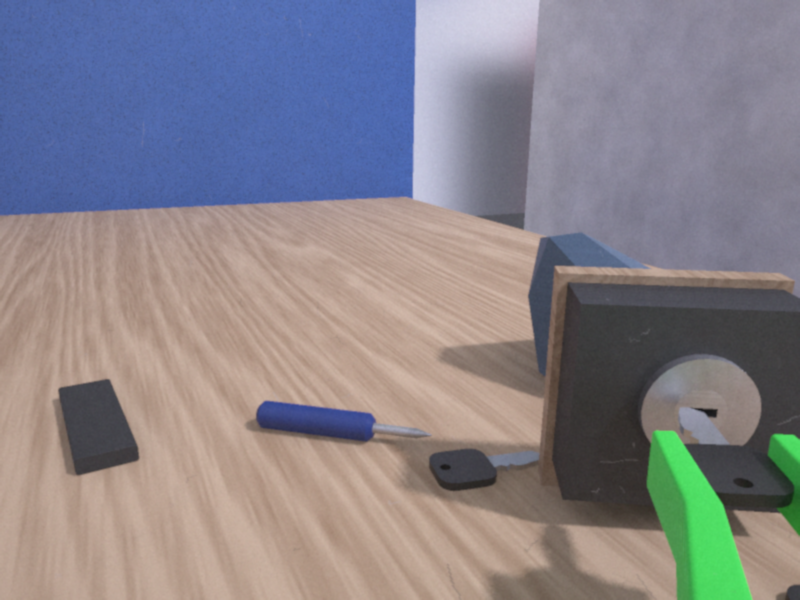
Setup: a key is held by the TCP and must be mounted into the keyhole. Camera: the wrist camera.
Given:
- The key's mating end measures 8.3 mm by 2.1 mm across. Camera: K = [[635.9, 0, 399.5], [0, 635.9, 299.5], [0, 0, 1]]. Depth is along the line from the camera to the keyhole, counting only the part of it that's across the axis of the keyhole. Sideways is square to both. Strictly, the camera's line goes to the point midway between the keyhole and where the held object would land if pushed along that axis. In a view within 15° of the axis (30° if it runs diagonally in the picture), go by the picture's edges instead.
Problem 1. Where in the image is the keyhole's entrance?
(700, 412)

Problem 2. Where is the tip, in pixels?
(684, 411)

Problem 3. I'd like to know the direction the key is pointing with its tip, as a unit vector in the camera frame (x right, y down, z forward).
[0.10, -0.28, 0.96]

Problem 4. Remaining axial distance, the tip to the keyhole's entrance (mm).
4 mm

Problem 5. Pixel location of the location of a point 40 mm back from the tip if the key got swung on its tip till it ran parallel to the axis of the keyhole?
(747, 494)

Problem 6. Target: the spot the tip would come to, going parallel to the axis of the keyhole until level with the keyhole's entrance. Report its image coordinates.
(679, 405)

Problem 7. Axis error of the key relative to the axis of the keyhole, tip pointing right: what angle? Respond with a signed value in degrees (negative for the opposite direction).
0

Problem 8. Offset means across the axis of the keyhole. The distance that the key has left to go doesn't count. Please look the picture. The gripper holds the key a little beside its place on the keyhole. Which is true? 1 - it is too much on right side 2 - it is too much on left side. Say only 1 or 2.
2

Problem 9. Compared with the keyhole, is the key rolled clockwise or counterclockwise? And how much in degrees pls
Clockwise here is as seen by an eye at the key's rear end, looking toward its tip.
Counterclockwise, 1 degree

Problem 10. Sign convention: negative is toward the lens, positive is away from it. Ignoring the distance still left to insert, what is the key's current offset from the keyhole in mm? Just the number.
-5

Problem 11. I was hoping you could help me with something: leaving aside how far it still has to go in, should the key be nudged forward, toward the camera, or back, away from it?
back
